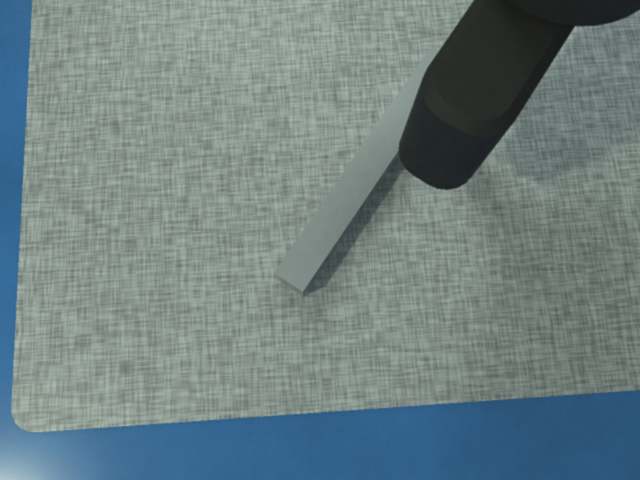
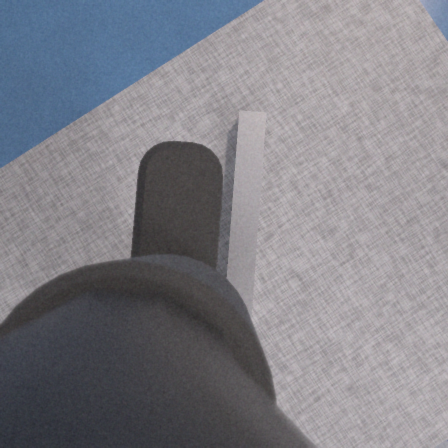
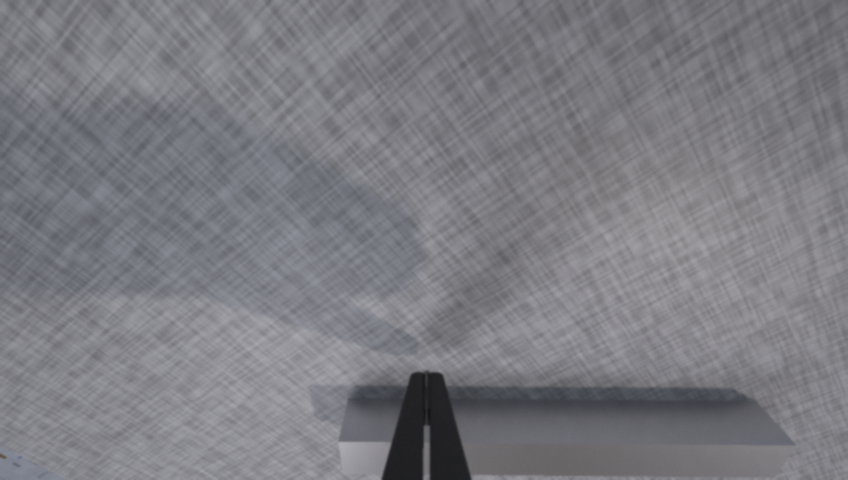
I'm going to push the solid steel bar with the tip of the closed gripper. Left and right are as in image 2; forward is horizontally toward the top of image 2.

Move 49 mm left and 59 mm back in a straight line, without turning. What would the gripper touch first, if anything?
Nothing
